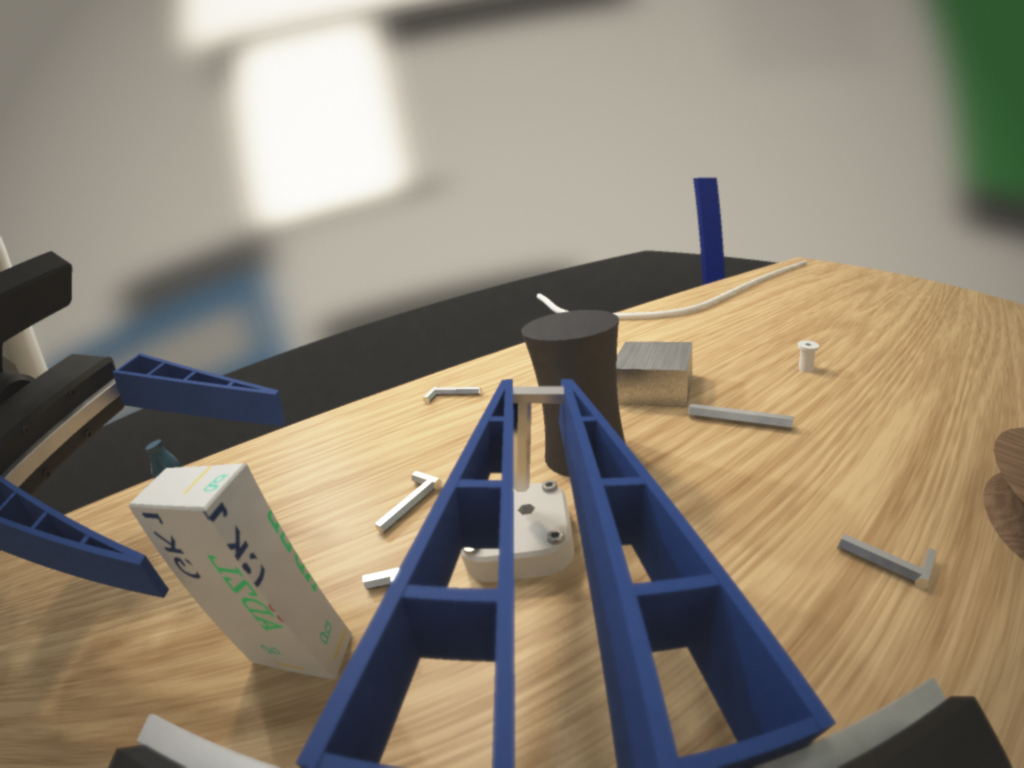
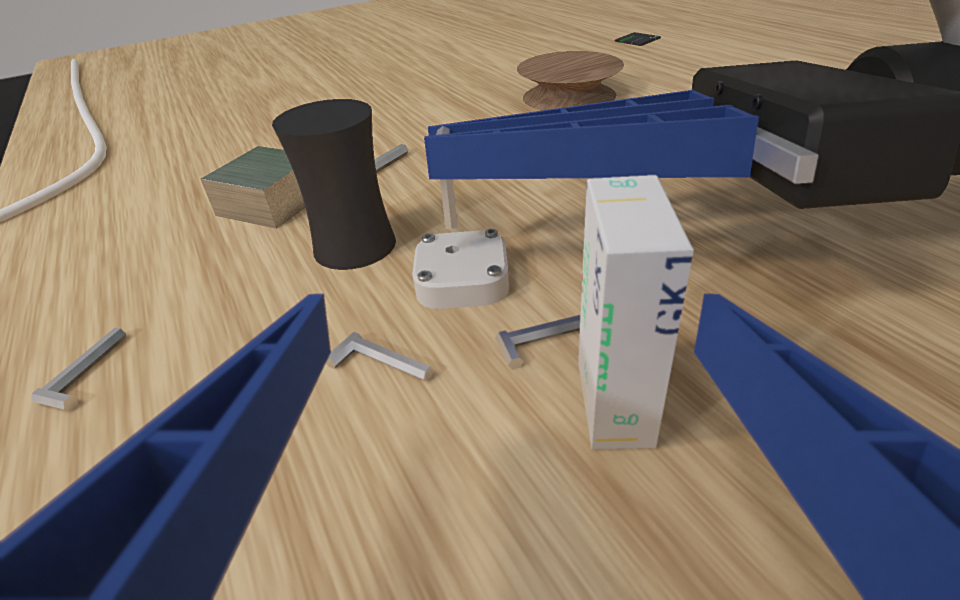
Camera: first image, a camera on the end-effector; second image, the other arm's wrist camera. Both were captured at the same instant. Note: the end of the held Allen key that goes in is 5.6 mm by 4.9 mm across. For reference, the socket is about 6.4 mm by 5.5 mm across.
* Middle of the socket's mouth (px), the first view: [526, 509]
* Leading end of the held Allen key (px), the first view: [521, 488]
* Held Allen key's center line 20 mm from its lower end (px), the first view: [521, 437]
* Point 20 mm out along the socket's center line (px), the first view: [516, 464]
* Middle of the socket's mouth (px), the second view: [452, 249]
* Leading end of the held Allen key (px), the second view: [451, 227]
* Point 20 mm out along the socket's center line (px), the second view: [446, 206]
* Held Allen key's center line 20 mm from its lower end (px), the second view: [446, 178]
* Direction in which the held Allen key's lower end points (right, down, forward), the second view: [0.08, 0.88, 0.47]
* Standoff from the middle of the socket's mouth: 10.5 mm
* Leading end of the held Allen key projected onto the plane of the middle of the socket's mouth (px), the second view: [454, 249]
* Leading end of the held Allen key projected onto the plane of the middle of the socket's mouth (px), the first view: [526, 511]

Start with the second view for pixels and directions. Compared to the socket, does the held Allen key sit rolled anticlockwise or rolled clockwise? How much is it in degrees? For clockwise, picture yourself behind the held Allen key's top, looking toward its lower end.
0 degrees

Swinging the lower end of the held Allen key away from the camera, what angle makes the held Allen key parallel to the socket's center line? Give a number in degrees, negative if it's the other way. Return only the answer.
10

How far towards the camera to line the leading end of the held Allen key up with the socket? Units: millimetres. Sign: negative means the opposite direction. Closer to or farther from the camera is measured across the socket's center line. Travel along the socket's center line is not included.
-0.2

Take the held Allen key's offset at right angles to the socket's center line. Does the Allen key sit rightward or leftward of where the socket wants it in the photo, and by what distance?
Rightward, 1.0 mm

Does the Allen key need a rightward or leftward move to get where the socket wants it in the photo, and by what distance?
Leftward, 1.0 mm
